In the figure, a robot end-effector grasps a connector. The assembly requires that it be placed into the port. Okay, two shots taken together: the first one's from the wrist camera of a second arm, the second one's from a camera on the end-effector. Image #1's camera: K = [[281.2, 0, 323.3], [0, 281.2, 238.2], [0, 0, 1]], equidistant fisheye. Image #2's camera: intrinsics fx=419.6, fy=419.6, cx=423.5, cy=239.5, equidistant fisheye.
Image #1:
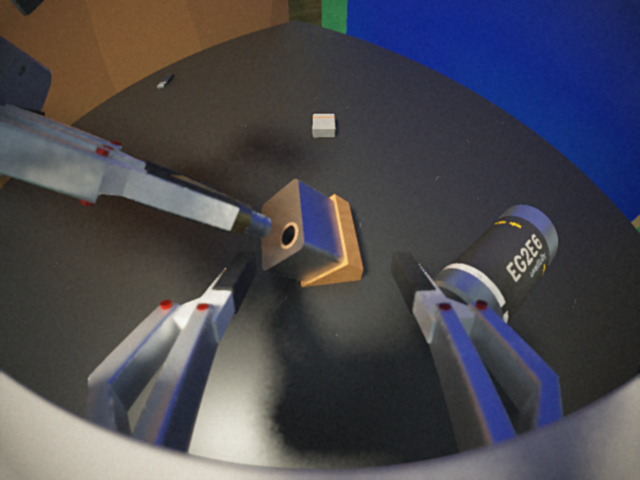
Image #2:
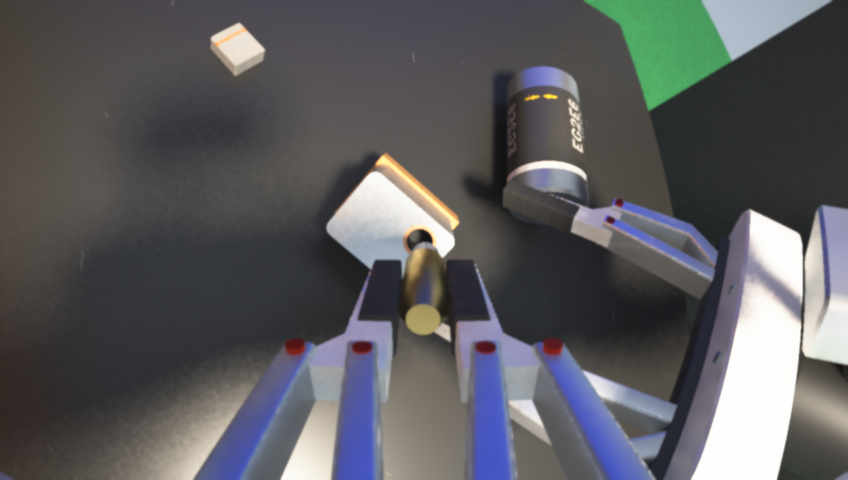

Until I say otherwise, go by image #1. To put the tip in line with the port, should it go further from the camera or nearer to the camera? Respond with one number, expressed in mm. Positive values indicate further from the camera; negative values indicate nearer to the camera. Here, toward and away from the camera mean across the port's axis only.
2.5
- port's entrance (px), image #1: [288, 235]
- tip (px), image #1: [266, 228]
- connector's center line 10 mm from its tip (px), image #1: [250, 222]
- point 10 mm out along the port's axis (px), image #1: [273, 229]
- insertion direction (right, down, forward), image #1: [0.68, 0.30, 0.67]
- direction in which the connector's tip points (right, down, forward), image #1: [0.68, 0.30, 0.67]
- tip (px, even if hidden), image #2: [425, 254]
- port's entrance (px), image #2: [419, 241]
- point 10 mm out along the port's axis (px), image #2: [419, 248]
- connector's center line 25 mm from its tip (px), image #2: [424, 278]
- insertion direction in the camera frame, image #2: [0.02, -0.29, 0.96]
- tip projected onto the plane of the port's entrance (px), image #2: [425, 242]
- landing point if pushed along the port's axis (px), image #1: [290, 238]
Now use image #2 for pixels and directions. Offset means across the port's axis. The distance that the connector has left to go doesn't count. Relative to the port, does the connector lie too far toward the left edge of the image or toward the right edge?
It lies too far toward the right edge.
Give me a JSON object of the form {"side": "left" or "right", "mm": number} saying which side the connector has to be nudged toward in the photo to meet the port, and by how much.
{"side": "left", "mm": 2.6}
